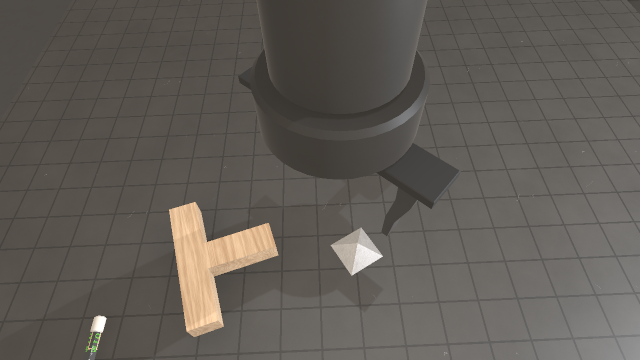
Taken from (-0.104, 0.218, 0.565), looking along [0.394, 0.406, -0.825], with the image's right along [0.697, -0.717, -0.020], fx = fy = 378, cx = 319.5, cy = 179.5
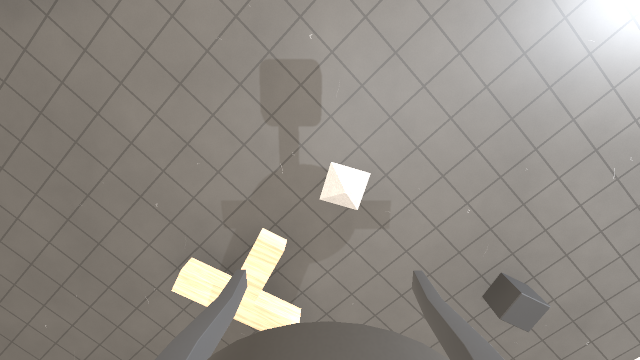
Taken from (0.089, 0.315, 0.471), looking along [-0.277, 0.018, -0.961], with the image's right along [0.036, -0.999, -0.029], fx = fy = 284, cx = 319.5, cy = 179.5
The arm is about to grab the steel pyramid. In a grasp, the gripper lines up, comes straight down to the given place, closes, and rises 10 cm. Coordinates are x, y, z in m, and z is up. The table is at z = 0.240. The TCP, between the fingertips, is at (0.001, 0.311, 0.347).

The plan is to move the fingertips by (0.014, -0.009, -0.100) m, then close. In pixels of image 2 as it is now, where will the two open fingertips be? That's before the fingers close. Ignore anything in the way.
(289, 190) and (390, 190)

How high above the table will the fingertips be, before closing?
0.006 m

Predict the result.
It slips out of the fingers as they lift.

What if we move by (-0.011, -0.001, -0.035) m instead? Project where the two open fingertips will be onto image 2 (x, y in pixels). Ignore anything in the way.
(264, 259) and (396, 259)

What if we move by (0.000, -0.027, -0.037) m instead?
(304, 244) and (438, 245)
